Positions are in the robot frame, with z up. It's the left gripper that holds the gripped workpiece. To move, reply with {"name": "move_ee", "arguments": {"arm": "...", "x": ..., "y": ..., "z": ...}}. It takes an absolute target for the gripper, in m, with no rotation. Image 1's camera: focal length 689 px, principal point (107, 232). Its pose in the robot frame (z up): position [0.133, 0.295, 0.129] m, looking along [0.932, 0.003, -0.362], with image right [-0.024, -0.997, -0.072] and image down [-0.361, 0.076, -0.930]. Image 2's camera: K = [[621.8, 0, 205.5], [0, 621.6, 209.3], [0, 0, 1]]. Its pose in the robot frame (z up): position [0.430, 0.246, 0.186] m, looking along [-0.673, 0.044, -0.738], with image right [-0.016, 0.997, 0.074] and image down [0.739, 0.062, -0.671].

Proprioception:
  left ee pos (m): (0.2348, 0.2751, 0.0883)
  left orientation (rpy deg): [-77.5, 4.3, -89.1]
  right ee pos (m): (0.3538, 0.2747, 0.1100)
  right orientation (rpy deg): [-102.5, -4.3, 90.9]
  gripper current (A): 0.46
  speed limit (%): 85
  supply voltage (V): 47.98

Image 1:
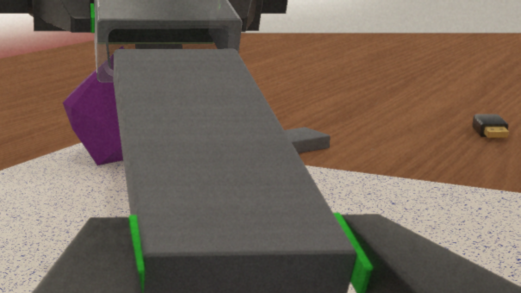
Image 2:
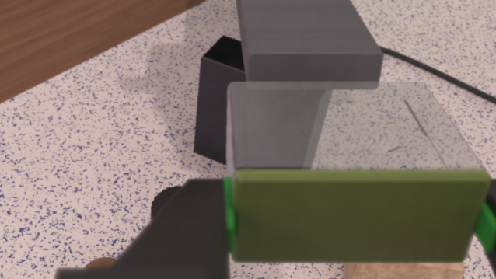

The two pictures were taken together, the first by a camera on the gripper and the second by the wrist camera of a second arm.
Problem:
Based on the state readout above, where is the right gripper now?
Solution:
(0.3538, 0.2747, 0.1100)
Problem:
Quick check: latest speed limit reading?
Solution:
85%
